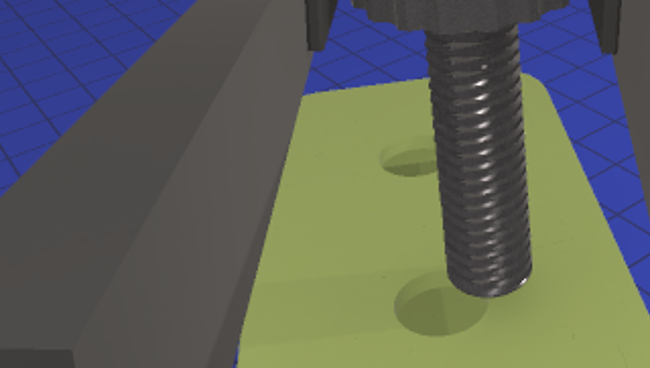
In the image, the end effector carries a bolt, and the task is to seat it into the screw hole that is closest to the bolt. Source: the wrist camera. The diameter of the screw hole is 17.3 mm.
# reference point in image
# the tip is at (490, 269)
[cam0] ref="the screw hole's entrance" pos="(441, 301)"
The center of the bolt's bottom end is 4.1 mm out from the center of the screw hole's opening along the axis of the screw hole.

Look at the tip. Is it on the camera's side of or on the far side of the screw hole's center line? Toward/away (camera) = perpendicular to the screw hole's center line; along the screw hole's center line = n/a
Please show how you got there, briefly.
Tip at (490, 269), screw hole at (441, 301)
Gap along the axis ≈ 4.1 mm
Pushed straight in, it lands at (491, 288)
Its miss has a component of 8.6 px away from the camera
Scale that way ≈ 3.75 px/mm
Offset = 8.6 / 3.75 = 2.3 mm
Final answer: far side

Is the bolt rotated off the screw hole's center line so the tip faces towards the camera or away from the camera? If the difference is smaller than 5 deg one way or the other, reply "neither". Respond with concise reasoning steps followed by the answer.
If it were straight, the bolt would be seen about 52° from end-on
It's seen about 50° from end-on
Its rear end leans 52 - 50 = 2° towards the camera, so its tip points away from the camera
Final answer: neither

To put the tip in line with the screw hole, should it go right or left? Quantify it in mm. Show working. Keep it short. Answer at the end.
Tip at (490, 269), screw hole at (441, 301)
Gap along the axis ≈ 4.1 mm
Pushed straight in, it lands at (491, 288)
Its miss has a component of 51.0 px right
Scale that way ≈ 5.51 px/mm
Offset = 51.0 / 5.51 = 9.3 mm
Final answer: left, 9.3 mm
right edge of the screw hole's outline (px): (488, 297)
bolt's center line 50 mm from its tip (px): (470, 21)
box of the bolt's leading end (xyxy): [450, 243, 529, 297]
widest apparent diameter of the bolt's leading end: 80 px
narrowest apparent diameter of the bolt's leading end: 54 px
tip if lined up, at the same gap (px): (439, 283)
